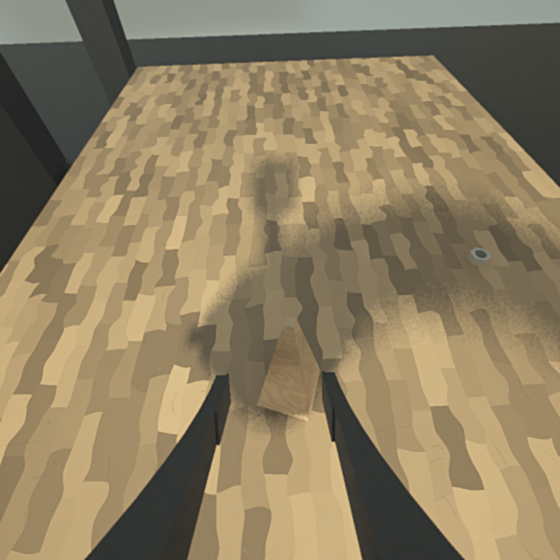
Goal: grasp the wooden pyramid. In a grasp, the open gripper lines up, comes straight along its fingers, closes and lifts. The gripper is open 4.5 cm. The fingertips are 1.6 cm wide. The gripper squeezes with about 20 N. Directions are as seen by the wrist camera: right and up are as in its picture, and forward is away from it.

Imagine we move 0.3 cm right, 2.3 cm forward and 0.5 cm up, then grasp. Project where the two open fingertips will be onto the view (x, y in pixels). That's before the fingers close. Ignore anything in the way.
[241, 365] and [320, 363]

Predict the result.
It's held firmly, and lifts cleanly.

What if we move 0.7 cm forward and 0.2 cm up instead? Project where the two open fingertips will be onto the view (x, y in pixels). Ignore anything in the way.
[232, 379] and [320, 376]

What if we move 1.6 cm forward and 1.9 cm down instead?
[234, 413] and [317, 411]

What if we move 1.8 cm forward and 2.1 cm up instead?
[235, 338] and [317, 335]

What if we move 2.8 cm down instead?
[230, 444] and [321, 442]
